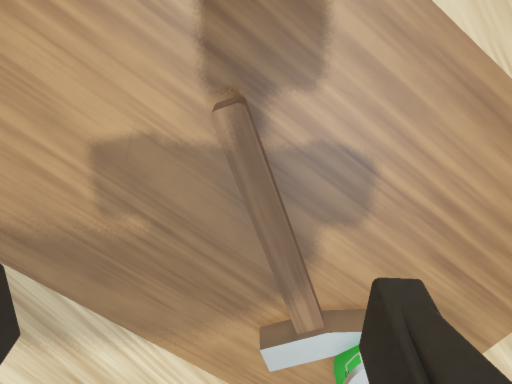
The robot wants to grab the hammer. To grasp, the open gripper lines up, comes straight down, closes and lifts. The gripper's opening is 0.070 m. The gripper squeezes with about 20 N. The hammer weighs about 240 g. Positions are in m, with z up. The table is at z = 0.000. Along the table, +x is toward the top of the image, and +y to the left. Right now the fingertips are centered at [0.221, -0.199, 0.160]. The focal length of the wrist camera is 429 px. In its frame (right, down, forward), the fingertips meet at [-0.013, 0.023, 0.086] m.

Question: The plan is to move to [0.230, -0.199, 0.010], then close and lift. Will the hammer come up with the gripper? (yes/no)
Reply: no

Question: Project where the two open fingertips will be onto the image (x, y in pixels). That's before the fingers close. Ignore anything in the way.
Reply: [161, 87] and [300, 94]

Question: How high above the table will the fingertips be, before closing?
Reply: 0.010 m
